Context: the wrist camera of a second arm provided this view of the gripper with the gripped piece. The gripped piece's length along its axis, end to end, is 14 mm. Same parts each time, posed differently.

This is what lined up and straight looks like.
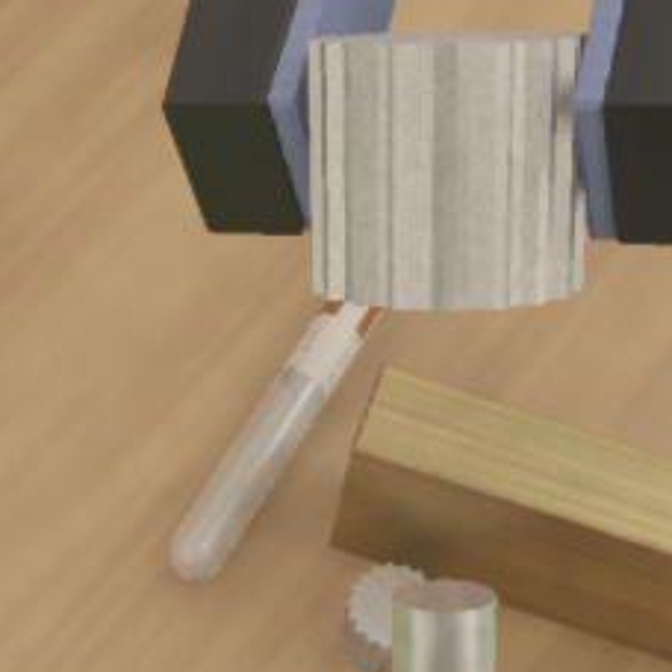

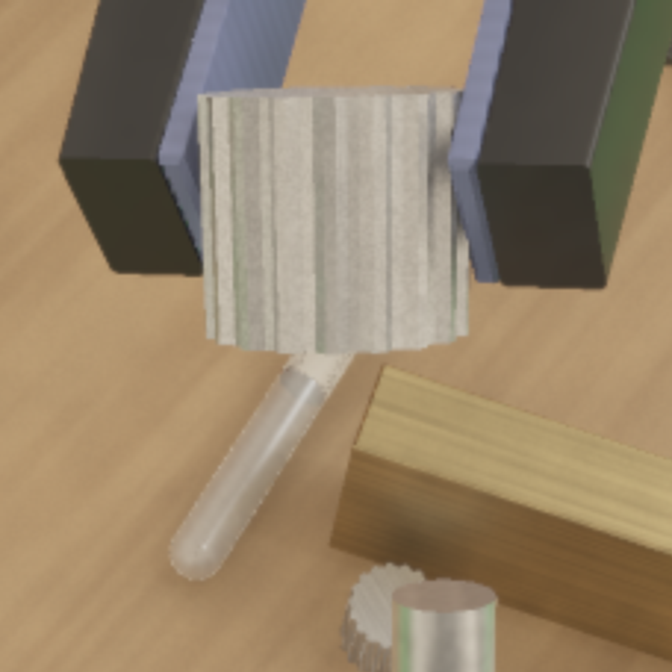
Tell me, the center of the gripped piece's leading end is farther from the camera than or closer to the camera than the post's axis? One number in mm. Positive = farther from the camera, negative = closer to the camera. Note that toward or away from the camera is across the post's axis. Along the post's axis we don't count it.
2
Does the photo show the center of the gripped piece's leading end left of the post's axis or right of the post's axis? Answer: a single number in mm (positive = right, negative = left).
-6
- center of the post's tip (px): (443, 595)

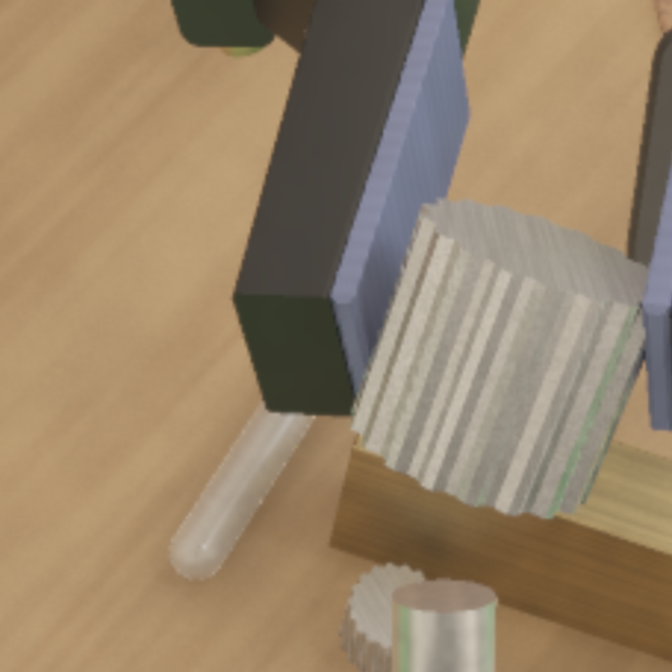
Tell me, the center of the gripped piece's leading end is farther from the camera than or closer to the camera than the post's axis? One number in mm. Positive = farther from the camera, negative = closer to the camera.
6
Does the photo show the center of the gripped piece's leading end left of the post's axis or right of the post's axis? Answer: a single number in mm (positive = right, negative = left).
1
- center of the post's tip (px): (443, 595)

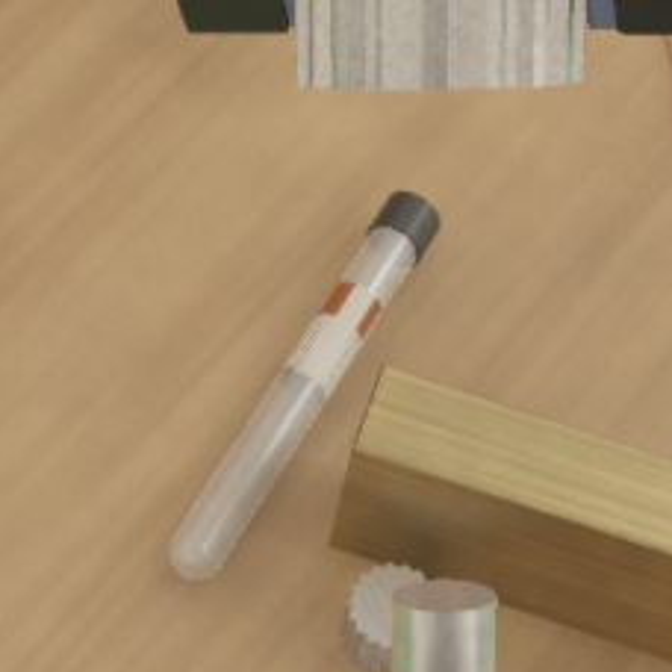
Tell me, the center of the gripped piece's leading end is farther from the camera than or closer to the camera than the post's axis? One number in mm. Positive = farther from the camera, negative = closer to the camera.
-2
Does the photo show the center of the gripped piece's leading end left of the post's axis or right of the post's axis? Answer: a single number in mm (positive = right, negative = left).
-1
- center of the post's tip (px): (443, 595)

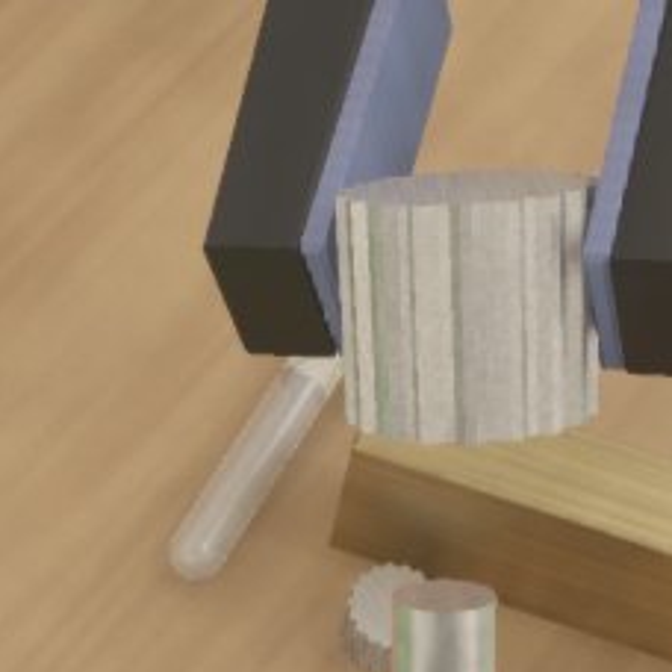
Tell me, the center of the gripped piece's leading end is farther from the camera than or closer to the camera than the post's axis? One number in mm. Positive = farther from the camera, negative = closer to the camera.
6
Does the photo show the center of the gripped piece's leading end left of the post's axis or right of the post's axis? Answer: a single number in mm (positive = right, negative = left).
2
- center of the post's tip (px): (443, 595)

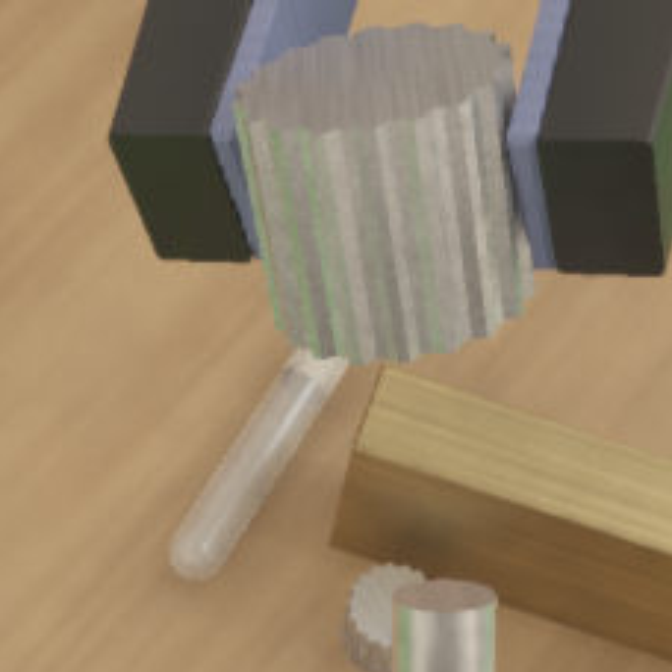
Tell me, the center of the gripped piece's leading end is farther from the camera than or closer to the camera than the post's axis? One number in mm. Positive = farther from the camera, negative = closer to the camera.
3
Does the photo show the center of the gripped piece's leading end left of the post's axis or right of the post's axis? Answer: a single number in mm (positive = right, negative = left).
-2
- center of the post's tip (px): (443, 595)

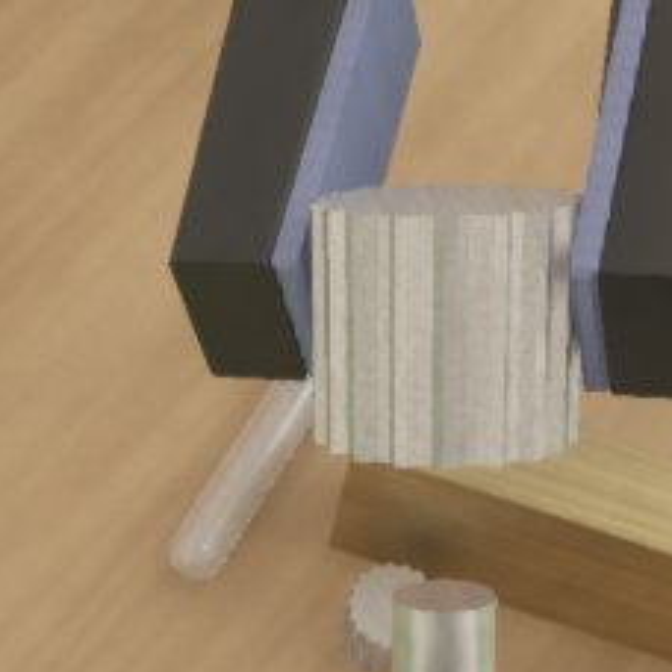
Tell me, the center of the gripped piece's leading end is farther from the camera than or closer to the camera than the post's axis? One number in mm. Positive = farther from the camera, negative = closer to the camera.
0
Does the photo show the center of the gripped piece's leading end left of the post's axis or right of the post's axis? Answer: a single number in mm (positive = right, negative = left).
0
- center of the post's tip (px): (443, 595)

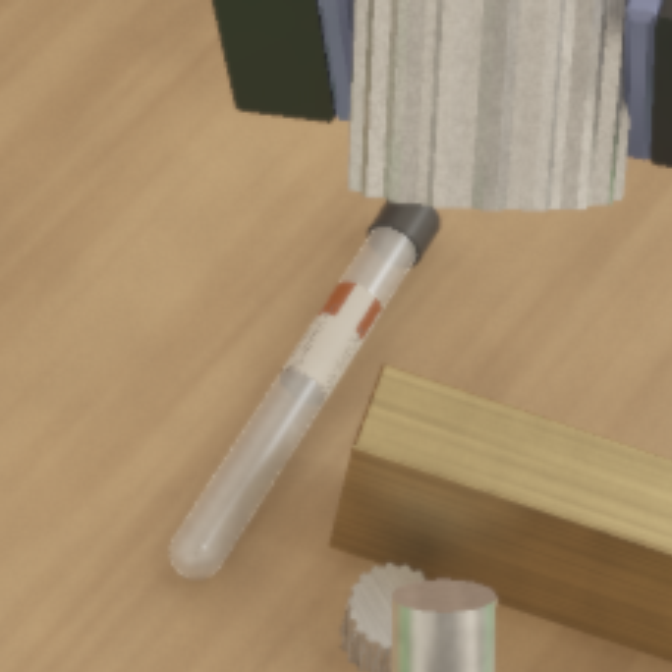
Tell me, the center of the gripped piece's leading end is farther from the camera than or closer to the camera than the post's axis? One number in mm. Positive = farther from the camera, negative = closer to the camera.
1
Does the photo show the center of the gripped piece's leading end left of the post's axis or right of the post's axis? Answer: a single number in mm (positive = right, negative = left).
2
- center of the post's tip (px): (443, 595)
